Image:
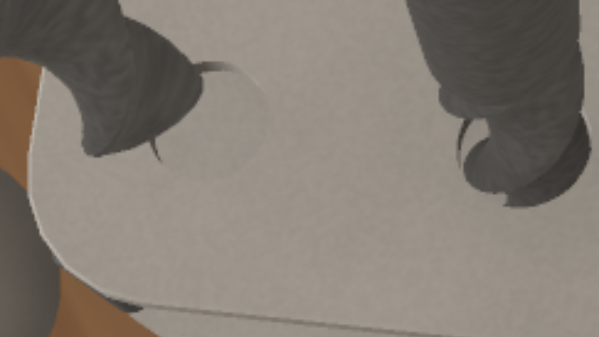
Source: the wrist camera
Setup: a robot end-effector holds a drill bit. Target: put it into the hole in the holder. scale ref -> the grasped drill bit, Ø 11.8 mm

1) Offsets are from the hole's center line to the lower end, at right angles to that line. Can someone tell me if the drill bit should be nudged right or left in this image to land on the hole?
It should be nudged right.

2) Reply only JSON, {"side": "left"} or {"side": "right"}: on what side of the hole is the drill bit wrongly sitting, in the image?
{"side": "left"}

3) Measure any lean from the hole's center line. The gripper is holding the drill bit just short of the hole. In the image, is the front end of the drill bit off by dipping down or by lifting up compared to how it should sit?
down

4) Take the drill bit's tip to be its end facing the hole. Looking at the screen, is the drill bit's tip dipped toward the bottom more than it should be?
Yes

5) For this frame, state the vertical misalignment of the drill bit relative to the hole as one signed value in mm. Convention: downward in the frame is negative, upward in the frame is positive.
-6 mm

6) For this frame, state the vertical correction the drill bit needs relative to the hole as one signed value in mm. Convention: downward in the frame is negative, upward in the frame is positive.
+6 mm

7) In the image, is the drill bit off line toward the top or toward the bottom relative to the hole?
Toward the bottom

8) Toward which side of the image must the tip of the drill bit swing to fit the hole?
Left

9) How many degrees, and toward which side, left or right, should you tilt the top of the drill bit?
5 degrees, right
